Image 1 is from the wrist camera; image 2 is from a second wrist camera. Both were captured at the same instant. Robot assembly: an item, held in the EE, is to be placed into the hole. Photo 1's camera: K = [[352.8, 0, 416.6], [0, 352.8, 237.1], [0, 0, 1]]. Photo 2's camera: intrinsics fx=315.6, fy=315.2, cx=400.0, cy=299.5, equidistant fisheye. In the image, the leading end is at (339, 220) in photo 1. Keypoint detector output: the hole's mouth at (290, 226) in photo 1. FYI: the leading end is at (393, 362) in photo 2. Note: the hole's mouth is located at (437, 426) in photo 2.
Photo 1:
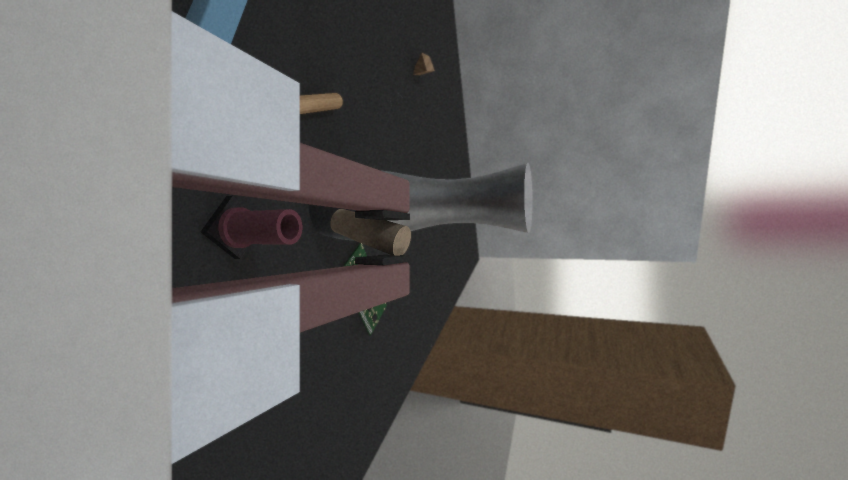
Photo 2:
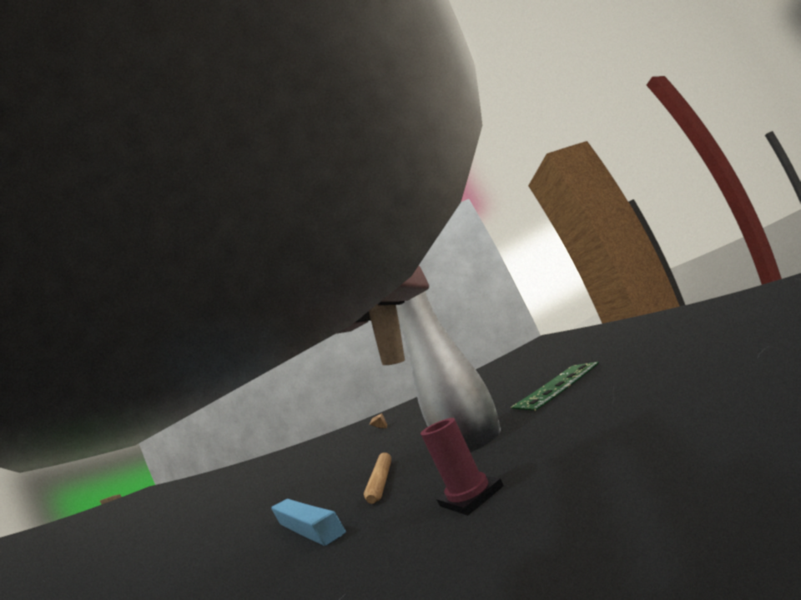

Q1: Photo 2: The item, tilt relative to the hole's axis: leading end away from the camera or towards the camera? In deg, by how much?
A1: Away, 11°

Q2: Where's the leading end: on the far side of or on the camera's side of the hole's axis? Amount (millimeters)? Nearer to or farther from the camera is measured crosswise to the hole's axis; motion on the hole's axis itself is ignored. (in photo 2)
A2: Camera's side, 7.2 mm

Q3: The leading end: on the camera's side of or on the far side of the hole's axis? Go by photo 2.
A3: Camera's side

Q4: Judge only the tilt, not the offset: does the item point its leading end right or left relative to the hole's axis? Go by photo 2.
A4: Left

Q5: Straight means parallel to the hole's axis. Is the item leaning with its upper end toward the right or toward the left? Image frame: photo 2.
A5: Its upper end is leaning toward the right.
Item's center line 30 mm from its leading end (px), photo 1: (400, 241)
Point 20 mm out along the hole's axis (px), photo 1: (324, 226)
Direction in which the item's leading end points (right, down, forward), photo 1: [-0.85, -0.27, 0.45]
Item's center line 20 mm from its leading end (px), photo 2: (384, 316)
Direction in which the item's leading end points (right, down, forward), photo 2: [0.20, 0.98, -0.02]
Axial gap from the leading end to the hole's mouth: 34.7 mm
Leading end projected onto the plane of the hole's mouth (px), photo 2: (427, 435)
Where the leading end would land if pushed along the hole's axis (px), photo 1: (275, 222)
